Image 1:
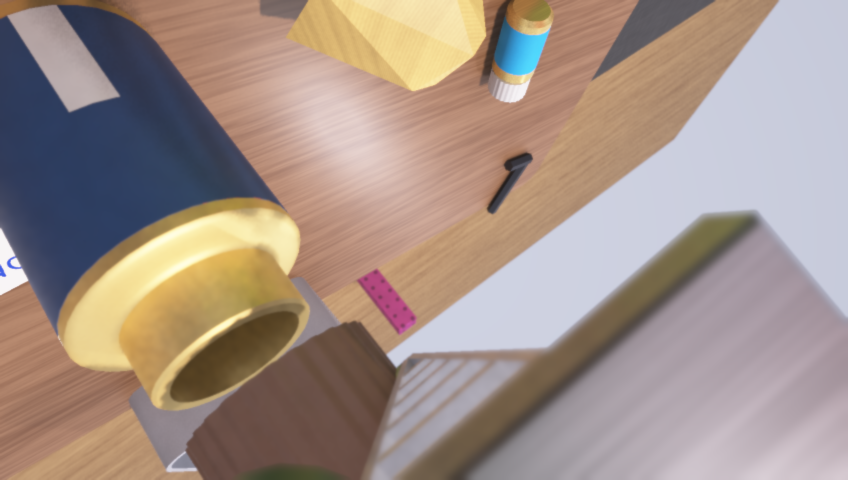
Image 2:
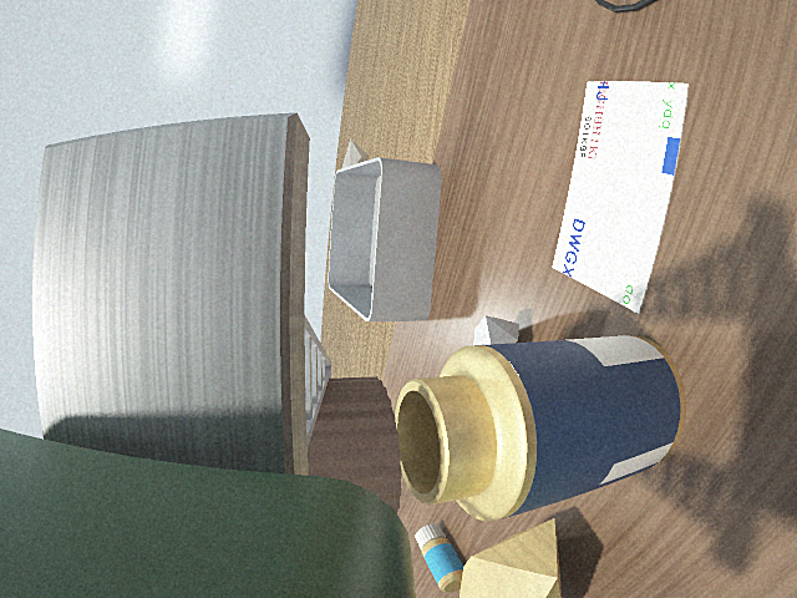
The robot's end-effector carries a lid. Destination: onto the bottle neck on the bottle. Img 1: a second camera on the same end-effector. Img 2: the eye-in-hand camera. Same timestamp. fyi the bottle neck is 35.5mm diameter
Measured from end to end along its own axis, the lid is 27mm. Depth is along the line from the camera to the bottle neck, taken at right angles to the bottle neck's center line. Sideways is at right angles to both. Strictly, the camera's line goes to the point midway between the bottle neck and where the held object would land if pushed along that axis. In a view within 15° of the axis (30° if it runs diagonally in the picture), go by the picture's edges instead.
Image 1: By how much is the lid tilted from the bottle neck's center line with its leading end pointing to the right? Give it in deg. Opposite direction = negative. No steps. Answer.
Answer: -2

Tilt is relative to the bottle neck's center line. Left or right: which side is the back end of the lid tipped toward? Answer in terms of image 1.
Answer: Right

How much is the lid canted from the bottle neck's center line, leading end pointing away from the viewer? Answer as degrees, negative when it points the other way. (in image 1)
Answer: -4

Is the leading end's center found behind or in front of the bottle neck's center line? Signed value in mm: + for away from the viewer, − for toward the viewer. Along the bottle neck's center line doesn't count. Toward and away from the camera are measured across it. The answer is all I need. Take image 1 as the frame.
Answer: 2

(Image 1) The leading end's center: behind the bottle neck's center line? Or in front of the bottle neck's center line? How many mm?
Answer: Behind, 2 mm

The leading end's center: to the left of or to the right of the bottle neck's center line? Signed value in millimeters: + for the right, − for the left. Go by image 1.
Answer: 4

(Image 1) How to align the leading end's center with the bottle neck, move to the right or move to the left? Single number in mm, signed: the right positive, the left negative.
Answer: -4
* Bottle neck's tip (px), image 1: (238, 357)
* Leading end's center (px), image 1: (281, 386)
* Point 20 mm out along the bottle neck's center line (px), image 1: (290, 436)
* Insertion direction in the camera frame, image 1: [-0.62, -0.72, 0.32]
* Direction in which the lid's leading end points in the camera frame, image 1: [-0.63, -0.73, 0.25]
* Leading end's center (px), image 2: (378, 451)
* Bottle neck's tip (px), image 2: (416, 442)
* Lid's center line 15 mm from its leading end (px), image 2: (324, 455)
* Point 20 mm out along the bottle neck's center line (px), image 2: (345, 450)
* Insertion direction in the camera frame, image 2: [0.93, 0.00, 0.36]
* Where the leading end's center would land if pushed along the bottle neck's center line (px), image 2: (411, 447)
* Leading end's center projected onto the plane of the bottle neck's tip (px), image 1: (256, 349)

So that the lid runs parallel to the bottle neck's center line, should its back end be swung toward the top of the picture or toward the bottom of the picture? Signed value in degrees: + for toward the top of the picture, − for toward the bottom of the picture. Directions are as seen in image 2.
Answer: -1
